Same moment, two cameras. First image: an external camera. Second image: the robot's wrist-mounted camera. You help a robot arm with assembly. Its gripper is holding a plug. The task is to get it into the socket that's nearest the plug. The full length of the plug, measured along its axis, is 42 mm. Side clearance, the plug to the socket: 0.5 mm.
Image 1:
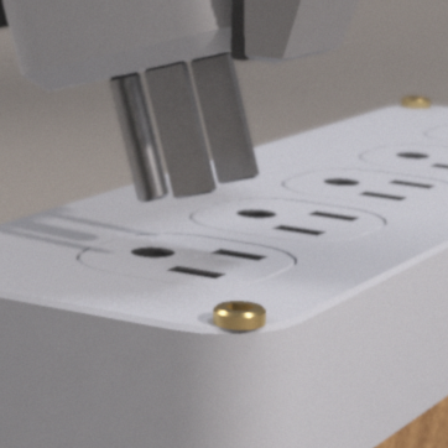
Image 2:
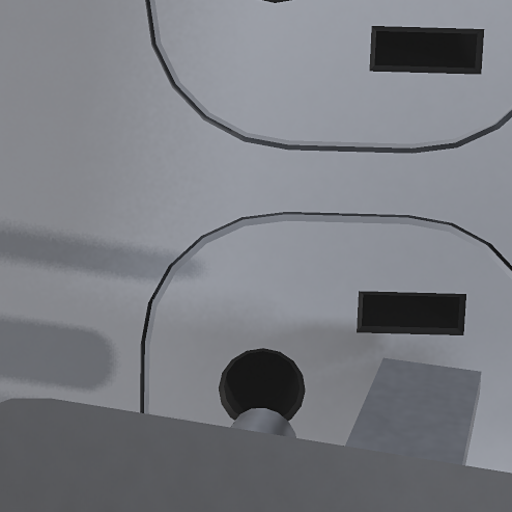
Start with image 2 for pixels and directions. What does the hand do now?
Tilt the plug's tail end 16 degrees right and 4 degrees away from the camera, pivoting on its tip. Then guide it straight in.
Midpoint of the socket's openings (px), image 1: [187, 258]
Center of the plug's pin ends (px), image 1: [187, 193]
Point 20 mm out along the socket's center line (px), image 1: [189, 121]
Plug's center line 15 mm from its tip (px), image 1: [163, 90]
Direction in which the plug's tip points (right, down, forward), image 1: [0.21, 0.95, 0.22]
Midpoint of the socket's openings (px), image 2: [339, 391]
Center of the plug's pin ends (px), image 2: [349, 451]
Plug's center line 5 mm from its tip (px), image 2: [334, 487]
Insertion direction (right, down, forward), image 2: [0.00, -0.18, 0.98]
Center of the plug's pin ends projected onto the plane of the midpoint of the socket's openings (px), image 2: [337, 391]
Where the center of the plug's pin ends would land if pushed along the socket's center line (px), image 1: [186, 258]
